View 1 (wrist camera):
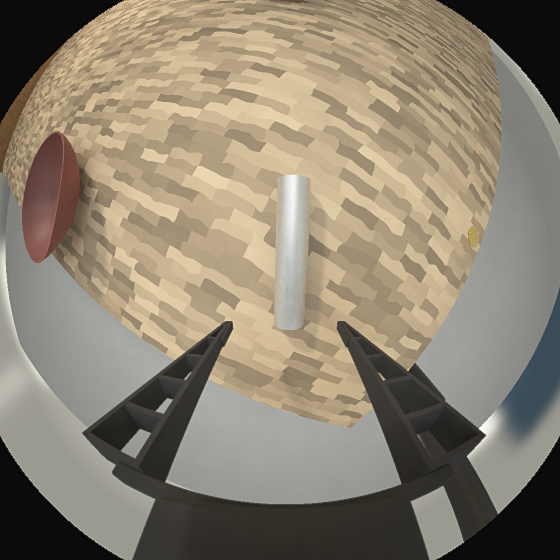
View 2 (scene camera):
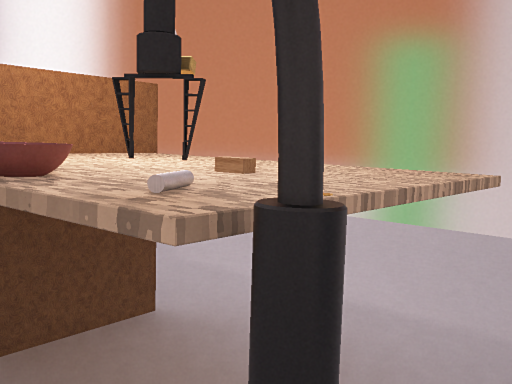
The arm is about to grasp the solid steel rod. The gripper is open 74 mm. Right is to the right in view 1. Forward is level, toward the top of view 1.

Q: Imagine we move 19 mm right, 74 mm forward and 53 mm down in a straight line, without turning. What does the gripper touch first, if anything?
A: The table
